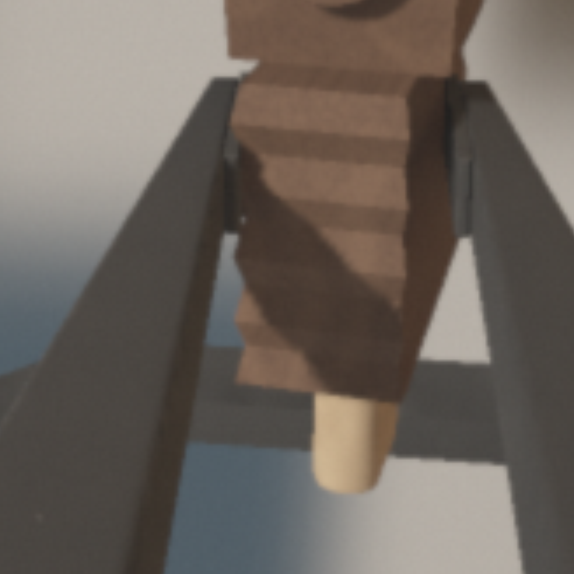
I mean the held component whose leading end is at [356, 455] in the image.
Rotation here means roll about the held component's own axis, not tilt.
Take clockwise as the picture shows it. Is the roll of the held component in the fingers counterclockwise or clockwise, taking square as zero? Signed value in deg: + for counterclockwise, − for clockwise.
-12
